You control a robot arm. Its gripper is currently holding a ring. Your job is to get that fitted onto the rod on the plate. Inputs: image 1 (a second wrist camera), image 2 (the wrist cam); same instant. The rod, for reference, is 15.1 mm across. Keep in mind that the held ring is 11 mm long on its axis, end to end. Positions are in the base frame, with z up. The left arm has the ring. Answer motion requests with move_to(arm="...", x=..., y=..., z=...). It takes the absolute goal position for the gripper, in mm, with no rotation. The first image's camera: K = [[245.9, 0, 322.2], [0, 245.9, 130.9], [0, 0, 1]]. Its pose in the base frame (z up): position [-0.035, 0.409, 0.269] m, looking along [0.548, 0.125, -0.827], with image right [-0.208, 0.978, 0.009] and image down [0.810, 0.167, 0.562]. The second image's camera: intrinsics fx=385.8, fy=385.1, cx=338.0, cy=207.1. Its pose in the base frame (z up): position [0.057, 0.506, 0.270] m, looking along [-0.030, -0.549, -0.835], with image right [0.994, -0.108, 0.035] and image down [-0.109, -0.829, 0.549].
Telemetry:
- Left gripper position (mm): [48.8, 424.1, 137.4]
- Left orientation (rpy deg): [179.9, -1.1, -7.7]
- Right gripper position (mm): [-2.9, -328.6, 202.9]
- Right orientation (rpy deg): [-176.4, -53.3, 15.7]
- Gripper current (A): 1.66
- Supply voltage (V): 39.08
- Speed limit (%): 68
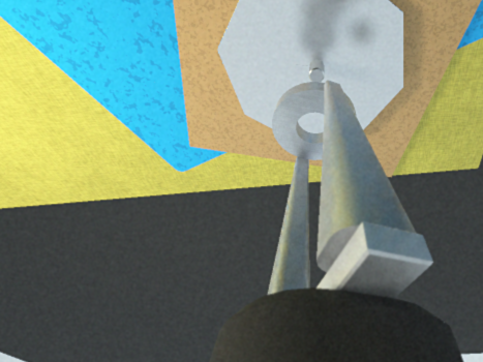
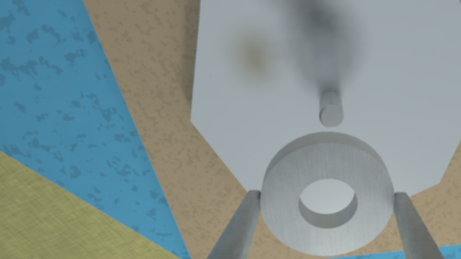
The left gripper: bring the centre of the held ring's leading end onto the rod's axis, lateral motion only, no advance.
move_to(arm="left", x=52.5, y=424.7, z=137.4)

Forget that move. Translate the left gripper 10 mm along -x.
move_to(arm="left", x=38.8, y=424.1, z=137.4)
